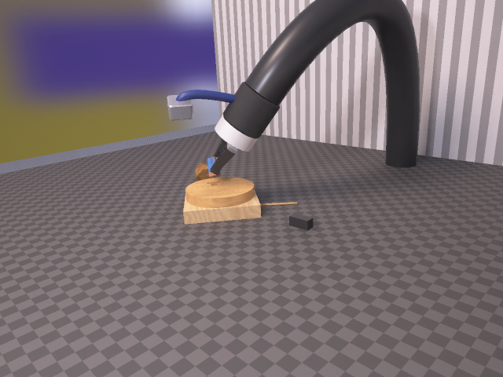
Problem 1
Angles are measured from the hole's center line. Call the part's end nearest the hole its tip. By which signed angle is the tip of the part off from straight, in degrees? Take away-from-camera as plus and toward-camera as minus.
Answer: -19°
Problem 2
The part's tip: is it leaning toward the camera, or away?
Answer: toward
